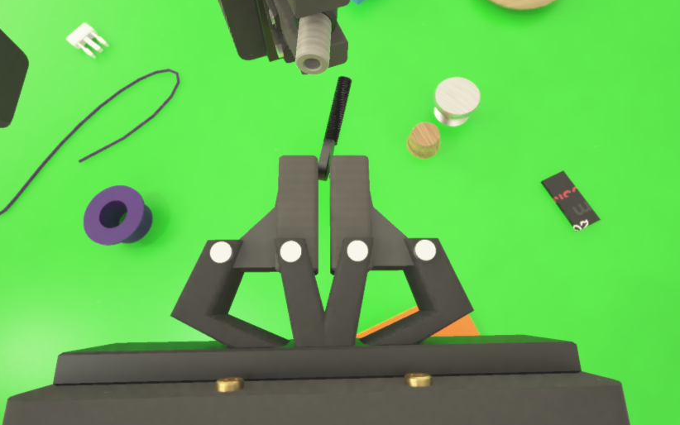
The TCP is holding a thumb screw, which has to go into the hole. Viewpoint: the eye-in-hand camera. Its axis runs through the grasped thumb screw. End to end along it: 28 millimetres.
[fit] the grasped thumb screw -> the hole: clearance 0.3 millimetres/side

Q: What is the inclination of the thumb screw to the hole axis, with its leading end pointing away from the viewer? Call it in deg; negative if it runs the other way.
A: -12
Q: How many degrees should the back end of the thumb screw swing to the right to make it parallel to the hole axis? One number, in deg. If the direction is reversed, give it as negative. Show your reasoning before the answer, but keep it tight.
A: Leading end at (345, 79)
20 mm back along its center line: (328, 150)
If it were straight, that would be at (342, 146)
The difference has a component of 13.0 px to the left
At about 3.91 px/mm, that's 13.0 / 3.91 = 3.3 mm
Its back end leans asin(3.3 / 20) = 9° that way, so its leading end points to the right
Answer: 9
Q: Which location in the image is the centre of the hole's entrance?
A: (312, 64)
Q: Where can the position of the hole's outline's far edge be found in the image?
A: (312, 70)
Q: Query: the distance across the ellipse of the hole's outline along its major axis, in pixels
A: 17
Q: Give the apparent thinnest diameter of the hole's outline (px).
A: 11
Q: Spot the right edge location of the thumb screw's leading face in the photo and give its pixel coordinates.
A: (352, 80)
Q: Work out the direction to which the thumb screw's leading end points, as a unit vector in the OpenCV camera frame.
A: [0.22, -0.97, 0.14]
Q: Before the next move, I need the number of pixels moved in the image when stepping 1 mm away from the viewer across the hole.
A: 2.5
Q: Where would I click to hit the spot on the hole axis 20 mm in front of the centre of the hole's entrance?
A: (306, 130)
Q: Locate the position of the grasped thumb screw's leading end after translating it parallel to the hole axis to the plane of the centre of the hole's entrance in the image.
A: (345, 69)
